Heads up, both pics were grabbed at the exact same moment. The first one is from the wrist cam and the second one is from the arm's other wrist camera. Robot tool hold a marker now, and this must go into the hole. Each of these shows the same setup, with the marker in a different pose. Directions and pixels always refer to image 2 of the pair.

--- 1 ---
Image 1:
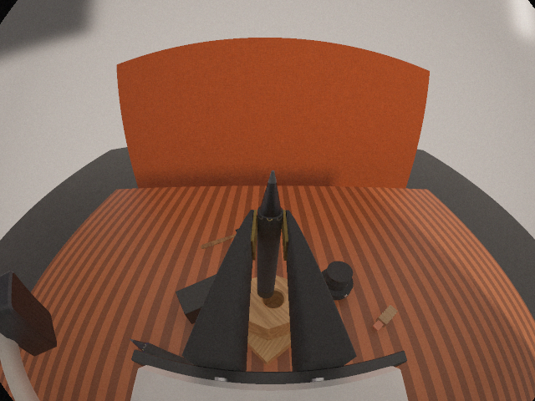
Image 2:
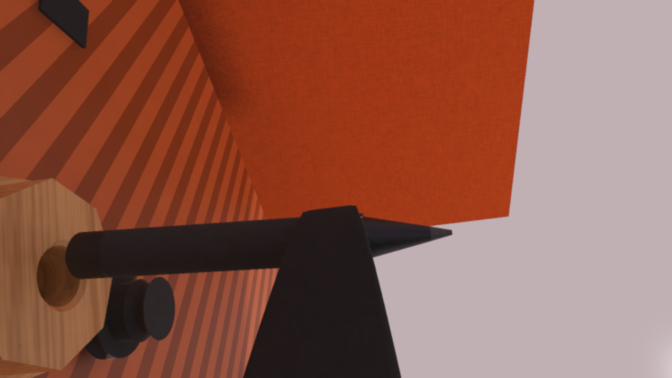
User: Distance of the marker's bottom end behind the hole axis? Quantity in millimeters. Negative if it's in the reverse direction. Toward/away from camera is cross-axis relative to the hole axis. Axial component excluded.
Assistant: -5
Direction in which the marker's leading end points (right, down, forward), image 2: [-0.99, 0.07, 0.11]

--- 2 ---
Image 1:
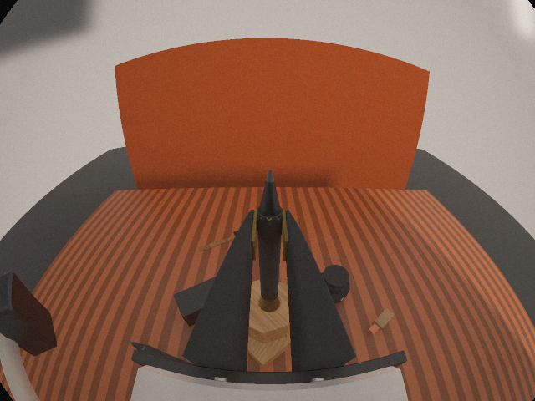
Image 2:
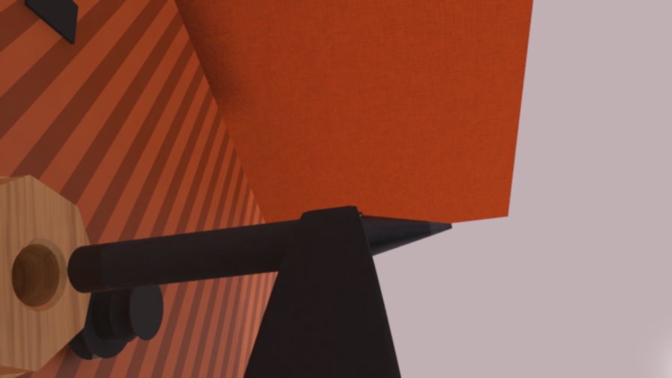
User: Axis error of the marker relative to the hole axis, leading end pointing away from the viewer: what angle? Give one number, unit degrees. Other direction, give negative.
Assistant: 0
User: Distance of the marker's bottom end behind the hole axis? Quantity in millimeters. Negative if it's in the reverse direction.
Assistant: 0
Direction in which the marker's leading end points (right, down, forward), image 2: [-0.99, 0.13, 0.11]

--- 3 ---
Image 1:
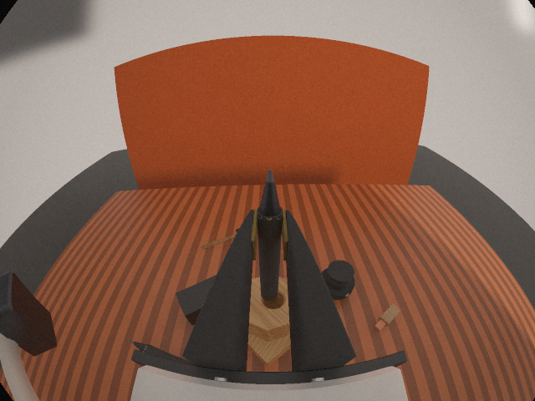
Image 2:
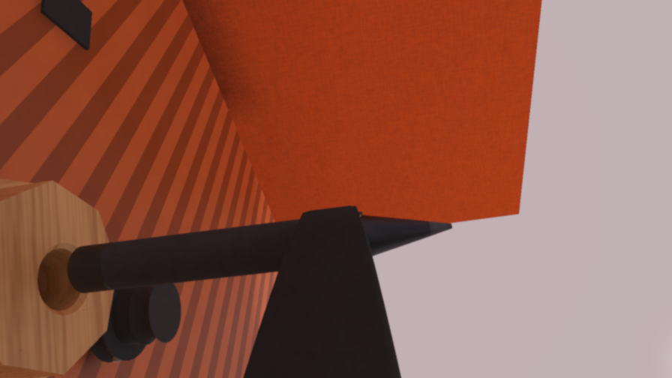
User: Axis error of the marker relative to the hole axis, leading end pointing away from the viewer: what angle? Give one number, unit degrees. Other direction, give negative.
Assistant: -1
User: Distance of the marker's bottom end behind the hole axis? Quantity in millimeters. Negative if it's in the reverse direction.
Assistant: -3
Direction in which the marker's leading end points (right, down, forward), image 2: [-0.99, 0.13, 0.11]
